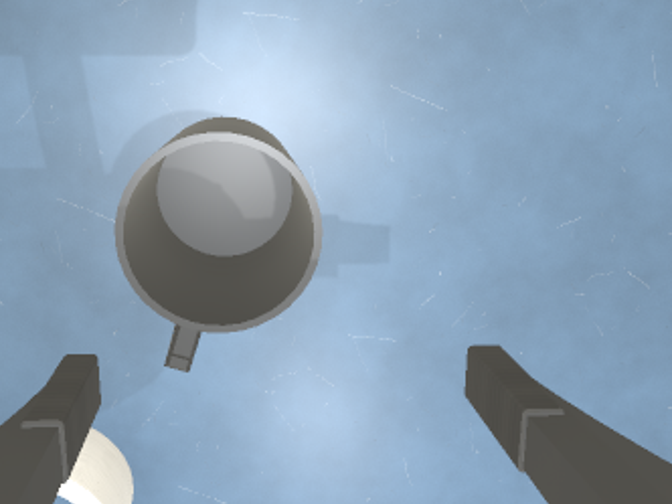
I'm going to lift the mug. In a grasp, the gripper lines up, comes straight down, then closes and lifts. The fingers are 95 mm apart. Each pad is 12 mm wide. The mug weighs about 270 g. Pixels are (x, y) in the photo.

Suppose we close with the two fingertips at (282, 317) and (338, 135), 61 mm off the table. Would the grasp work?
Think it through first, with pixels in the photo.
Way in: clear.
The fingers overlap it by 40 mm from their tips.
They meet a corner or a slope.
That's too steep for friction to hold.
Answer: No.
